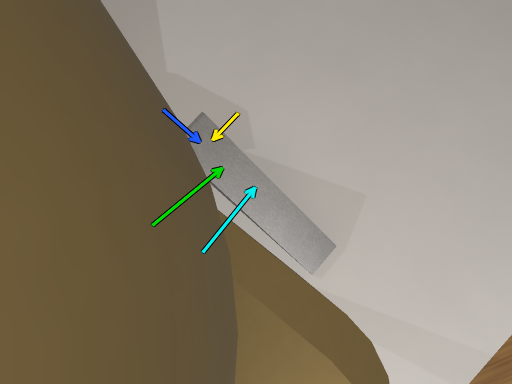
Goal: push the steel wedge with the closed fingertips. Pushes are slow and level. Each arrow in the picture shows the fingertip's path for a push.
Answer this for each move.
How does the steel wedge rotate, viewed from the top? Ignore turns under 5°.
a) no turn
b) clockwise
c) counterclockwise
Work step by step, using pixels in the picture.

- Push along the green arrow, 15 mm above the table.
Center of mass: (242, 185)
Path: (153, 224) to (221, 168)
Looking along the push, its line passes 17 mm left of the center of mass.
Pushing on the left turns it clockwise.
Answer: b
